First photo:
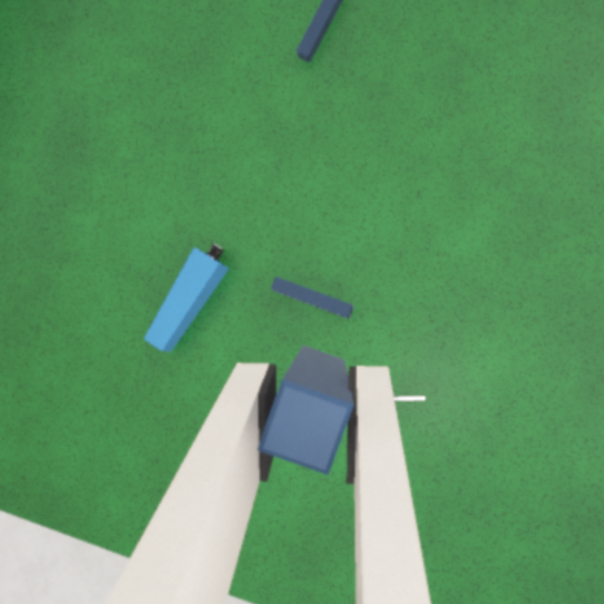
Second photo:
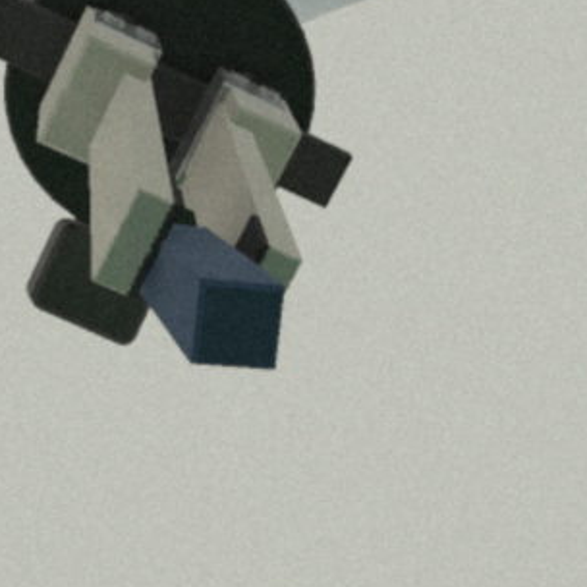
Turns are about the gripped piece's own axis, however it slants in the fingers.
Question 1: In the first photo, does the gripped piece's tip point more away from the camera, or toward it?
Away

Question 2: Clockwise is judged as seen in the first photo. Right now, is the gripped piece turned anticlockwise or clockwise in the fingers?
Clockwise

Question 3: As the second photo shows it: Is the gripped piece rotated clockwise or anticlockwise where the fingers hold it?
Anticlockwise
